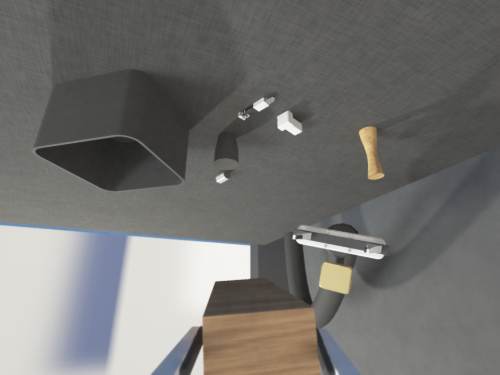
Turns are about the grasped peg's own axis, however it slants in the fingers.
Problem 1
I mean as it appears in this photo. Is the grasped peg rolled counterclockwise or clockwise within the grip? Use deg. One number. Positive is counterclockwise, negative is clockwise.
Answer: 4

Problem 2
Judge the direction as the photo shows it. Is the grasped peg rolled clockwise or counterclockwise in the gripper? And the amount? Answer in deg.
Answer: 4 degrees counterclockwise
